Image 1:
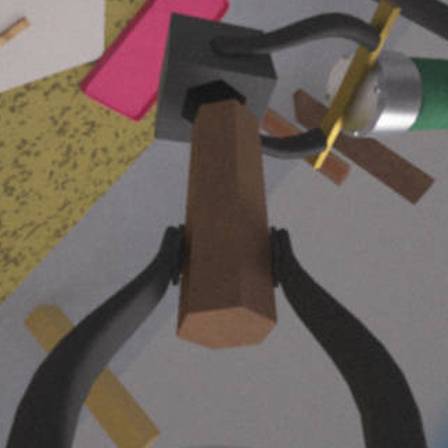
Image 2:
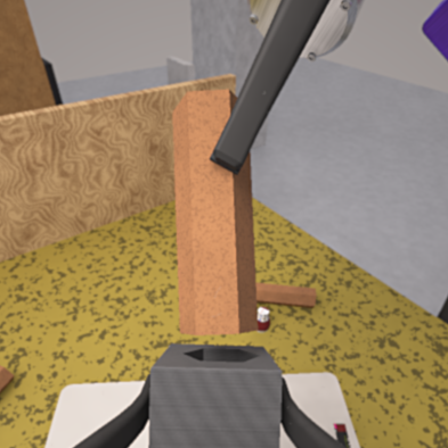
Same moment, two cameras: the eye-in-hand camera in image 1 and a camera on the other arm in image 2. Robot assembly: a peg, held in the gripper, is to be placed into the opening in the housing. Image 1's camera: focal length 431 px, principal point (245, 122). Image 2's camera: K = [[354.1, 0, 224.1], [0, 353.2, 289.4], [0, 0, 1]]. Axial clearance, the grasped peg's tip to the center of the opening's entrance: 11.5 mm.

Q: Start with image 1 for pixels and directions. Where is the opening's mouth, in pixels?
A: (213, 107)
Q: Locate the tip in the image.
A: (224, 124)
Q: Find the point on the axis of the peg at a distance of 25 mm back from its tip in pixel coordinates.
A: (225, 160)
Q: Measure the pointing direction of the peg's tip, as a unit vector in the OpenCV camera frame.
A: [-0.04, -0.67, 0.74]
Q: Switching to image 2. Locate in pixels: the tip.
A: (218, 331)
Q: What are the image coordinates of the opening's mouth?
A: (221, 354)
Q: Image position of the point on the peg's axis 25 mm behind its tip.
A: (216, 276)
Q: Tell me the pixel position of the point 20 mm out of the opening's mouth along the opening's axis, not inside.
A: (222, 312)
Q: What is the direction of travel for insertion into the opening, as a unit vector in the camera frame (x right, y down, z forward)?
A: [-0.03, 1.00, 0.01]
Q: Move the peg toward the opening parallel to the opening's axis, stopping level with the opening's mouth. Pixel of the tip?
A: (218, 356)
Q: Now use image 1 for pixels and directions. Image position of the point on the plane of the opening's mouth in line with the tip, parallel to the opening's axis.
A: (223, 111)
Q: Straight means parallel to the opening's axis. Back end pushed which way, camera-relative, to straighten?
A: Toward the camera.
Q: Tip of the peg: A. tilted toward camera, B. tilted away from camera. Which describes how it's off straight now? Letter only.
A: A
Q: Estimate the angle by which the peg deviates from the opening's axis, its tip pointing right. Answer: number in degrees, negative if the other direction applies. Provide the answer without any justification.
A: 4
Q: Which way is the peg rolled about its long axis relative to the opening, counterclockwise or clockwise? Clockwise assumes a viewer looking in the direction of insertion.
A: Clockwise
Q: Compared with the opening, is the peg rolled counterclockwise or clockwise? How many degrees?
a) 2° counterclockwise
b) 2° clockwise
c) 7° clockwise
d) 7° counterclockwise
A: b
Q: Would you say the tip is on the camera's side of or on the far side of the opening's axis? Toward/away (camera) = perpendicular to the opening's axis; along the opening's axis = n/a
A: Far side
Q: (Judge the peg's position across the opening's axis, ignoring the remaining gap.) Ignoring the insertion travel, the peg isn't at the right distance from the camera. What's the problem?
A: It's too far from the camera.
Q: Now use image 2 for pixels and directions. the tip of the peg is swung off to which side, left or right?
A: right
